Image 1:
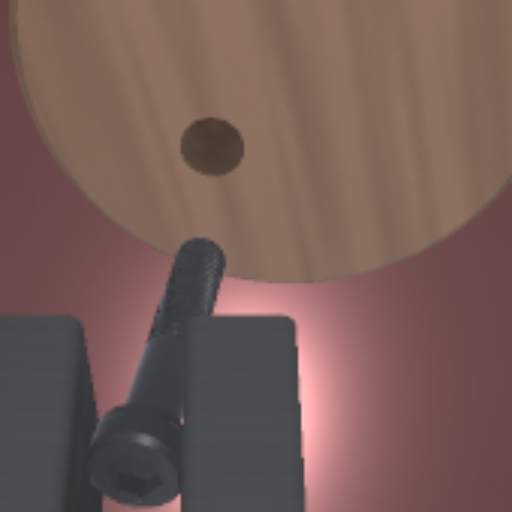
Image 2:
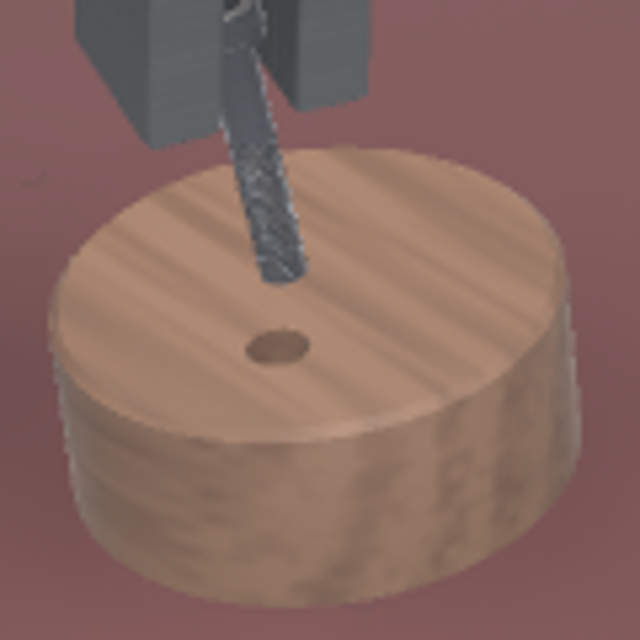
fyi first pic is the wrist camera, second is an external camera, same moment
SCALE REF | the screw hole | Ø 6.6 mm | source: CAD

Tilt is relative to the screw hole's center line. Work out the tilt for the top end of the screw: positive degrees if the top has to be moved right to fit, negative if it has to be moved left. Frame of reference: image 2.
+5.5°
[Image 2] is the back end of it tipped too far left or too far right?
left
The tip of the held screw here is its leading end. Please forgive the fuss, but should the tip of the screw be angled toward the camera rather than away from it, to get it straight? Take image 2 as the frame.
No
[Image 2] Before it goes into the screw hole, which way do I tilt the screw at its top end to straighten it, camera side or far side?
Camera side
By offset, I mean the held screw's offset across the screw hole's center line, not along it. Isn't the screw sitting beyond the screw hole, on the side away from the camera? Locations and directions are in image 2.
No
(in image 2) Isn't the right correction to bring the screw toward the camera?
No
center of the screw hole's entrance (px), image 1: [212, 147]
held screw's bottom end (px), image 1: [201, 258]
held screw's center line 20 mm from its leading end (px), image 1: [162, 384]
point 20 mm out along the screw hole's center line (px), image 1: [193, 266]
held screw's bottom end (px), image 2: [284, 272]
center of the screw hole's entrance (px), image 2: [278, 347]
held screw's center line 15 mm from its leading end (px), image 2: [253, 145]
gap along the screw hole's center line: 12 mm
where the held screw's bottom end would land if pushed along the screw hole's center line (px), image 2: [297, 371]
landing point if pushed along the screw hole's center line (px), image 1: [212, 189]
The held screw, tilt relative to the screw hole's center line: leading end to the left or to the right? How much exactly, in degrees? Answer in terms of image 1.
4.8° right
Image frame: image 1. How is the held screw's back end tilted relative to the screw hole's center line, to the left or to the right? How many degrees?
4.8° left
